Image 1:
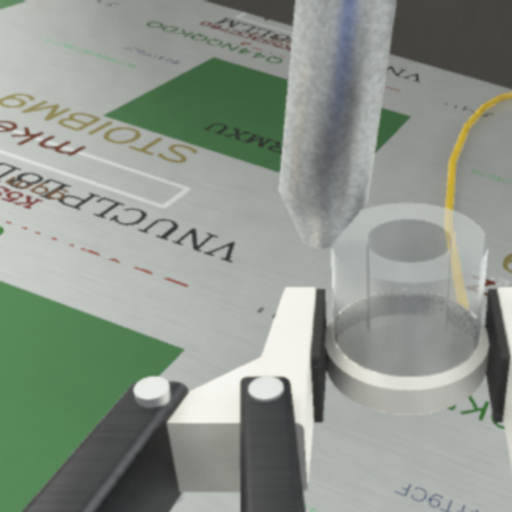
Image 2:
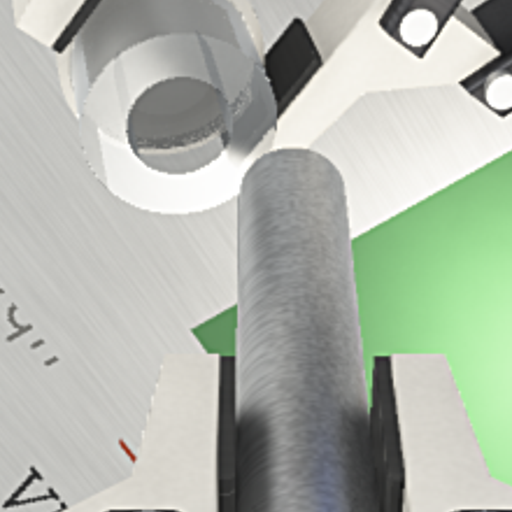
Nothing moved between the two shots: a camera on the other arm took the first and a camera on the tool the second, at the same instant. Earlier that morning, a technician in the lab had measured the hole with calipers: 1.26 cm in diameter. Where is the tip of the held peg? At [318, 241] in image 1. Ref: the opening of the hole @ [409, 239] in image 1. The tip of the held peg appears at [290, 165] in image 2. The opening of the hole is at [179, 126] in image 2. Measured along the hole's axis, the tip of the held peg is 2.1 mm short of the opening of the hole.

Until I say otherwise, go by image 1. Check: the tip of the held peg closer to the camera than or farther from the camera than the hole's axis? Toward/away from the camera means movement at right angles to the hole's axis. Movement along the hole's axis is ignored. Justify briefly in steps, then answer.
Image 1: tip at [318, 241], hole at [409, 239]
Image 2: tip at [290, 165], hole at [179, 126]
Let g be the gap along the axis, d the offset away from image 1's camera, and s the offset to the right in image 1
s ≈ -13.3 mm
In image 1 it looks -0.6 mm out along the axis: 0.86 g + 0.5 d + 0.03 s = -0.6
In image 2 it looks 11.4 mm across the axis (right is positive): -0.77 d - 0.63 s = 11.4
Solving: g = 2.0 mm, d = -3.9 mm
Answer: Closer

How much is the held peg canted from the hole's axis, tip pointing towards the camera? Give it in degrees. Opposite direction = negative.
5

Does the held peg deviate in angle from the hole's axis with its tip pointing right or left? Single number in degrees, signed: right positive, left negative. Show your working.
Tip at [318, 241]
30 mm back along its center line: [342, 28]
If it were straight, that would be at [309, 31]
The difference has a component of 32.5 px right
At about 8.02 px/mm, that's 32.5 / 8.02 = 4.1 mm
Its rear end leans asin(4.1 / 30) = 8° that way, so its tip points left
Answer: -8
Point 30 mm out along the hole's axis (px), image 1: [414, 37]
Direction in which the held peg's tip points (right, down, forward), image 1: [-0.13, 0.86, 0.50]
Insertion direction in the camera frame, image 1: [0.00, 0.82, 0.58]
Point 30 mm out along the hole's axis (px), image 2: [216, 261]
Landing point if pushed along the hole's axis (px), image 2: [287, 157]
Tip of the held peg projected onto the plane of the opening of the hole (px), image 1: [318, 254]

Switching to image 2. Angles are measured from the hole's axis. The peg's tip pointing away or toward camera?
away

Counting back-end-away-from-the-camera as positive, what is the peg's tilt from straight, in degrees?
-4 degrees
